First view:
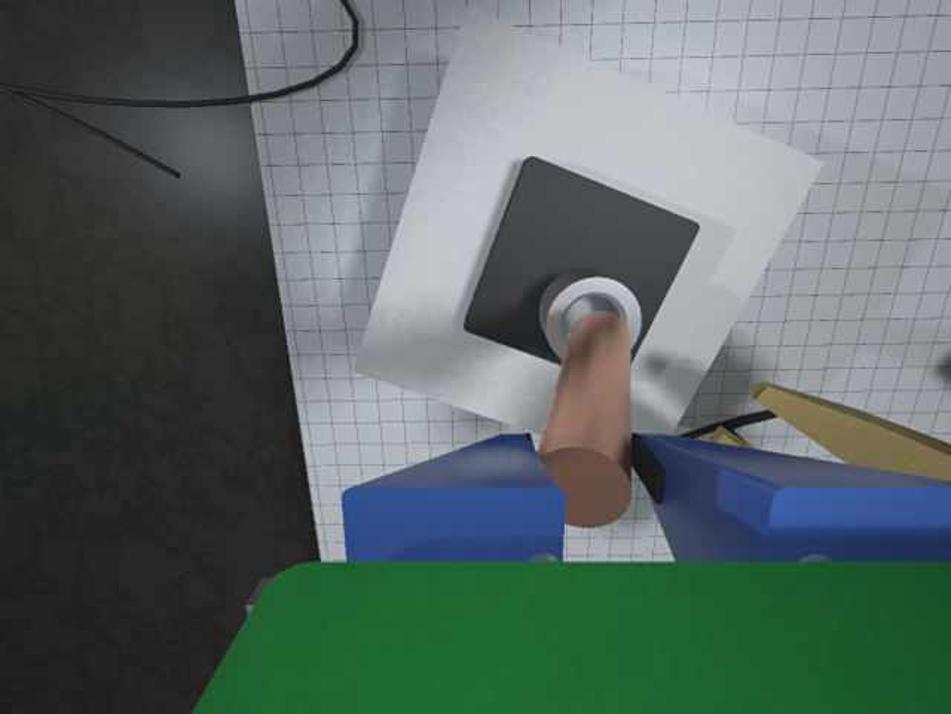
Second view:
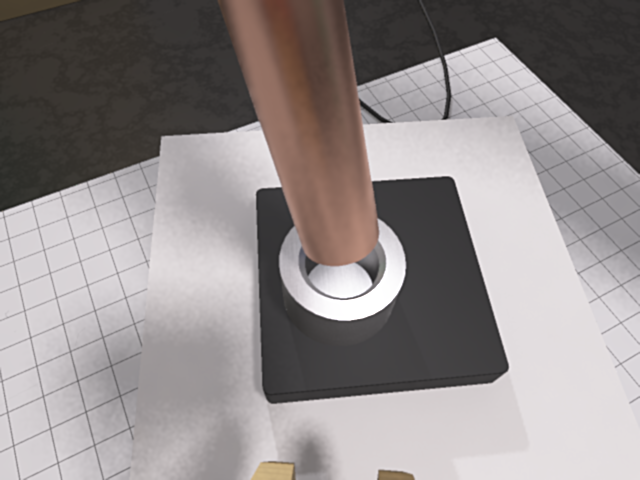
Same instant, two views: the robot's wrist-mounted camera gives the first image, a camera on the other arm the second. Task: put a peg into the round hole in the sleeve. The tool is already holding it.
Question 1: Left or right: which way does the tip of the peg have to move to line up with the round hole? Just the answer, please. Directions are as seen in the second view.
right
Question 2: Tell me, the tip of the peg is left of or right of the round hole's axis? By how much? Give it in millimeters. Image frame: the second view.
1.5 mm left
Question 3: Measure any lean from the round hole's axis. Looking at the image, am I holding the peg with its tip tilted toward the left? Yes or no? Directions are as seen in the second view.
No
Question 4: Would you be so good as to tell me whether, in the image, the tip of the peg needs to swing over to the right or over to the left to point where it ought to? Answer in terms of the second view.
It needs to swing 13° over to the left.
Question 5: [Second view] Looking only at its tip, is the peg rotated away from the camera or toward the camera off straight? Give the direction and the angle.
Toward the camera, 10°
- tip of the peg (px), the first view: (599, 338)
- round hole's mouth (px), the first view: (593, 324)
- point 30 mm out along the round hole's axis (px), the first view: (613, 347)
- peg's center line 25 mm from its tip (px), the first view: (596, 366)
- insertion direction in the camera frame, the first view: [0.00, -0.33, 0.95]
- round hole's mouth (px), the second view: (342, 259)
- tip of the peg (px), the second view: (339, 235)
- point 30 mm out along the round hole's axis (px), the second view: (349, 204)
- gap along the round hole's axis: 14.5 mm
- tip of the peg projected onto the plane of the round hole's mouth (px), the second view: (337, 259)
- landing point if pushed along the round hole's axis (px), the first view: (591, 328)
